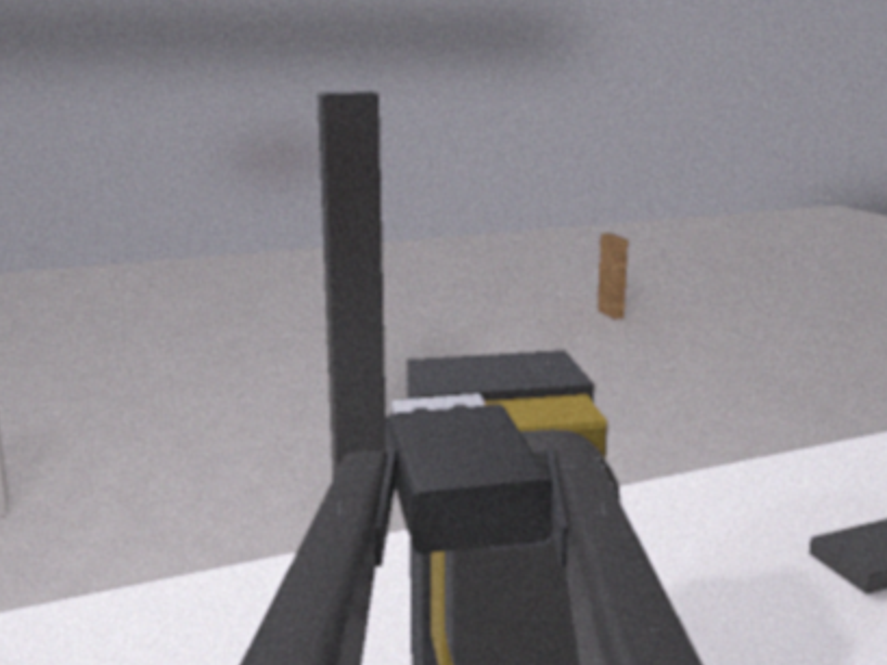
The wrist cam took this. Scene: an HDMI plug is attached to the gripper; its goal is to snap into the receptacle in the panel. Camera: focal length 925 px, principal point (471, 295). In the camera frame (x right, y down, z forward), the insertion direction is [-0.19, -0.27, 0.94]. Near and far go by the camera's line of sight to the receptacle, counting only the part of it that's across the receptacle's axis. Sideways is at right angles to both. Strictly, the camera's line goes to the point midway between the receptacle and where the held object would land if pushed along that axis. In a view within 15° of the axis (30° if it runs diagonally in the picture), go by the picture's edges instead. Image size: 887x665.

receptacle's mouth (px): (520, 532)
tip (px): (435, 410)
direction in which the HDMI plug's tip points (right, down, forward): [-0.21, -0.27, 0.94]
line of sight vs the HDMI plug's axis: 25°
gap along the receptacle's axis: 21.2 mm
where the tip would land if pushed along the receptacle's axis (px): (417, 365)
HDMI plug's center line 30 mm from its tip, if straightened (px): (470, 500)
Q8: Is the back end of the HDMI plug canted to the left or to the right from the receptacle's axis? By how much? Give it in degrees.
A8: right, 1°
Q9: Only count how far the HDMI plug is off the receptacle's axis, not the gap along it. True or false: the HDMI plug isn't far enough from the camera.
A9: True
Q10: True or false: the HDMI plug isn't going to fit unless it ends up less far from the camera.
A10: False
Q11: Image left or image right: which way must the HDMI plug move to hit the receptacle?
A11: Image right
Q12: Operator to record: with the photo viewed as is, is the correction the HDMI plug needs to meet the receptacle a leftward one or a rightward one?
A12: Rightward
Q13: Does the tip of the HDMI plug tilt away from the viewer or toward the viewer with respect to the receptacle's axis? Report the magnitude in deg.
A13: 0°
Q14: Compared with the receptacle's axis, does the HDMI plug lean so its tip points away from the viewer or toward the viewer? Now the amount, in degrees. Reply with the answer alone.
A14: 0°
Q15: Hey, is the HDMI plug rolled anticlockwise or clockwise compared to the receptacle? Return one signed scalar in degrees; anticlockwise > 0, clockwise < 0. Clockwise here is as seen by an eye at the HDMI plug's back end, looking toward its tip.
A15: 0
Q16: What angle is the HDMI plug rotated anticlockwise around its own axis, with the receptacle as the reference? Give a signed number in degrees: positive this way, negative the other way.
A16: 0
